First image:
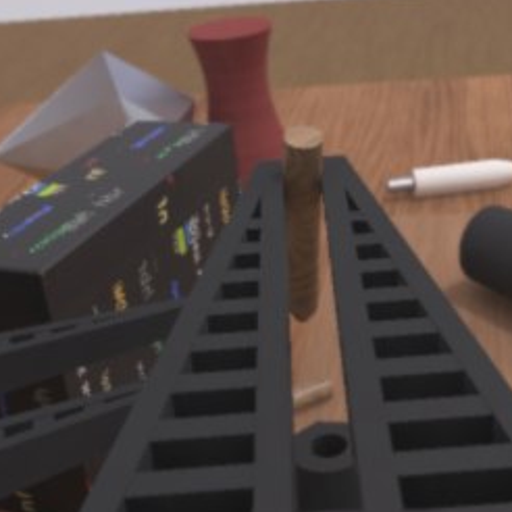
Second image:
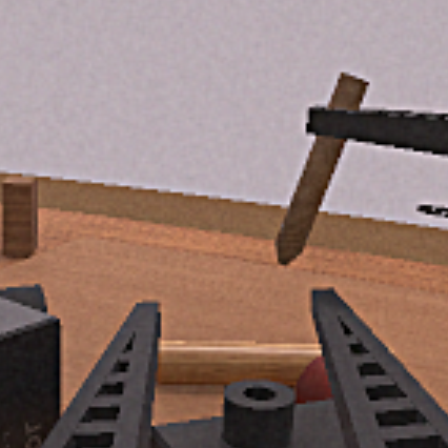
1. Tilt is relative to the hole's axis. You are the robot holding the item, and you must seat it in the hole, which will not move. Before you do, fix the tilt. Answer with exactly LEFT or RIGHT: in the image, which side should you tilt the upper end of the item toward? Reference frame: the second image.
LEFT

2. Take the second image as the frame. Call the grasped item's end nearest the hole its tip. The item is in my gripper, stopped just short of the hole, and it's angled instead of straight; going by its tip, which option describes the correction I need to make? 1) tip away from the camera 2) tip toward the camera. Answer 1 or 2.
1

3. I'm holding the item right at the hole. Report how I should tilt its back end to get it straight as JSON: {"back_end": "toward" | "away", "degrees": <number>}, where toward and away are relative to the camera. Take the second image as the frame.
{"back_end": "toward", "degrees": 3.5}

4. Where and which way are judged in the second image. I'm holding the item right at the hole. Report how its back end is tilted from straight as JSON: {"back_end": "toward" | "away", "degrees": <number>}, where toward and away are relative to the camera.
{"back_end": "away", "degrees": 3.5}

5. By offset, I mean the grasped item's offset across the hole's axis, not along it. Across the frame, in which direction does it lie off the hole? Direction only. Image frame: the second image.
right

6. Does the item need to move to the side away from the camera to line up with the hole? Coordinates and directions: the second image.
Yes

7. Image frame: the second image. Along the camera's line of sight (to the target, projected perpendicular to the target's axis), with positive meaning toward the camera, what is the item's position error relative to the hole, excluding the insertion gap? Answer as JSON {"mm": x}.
{"mm": 3}

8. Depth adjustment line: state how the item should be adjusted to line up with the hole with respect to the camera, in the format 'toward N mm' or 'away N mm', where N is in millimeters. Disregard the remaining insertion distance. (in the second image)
away 3 mm
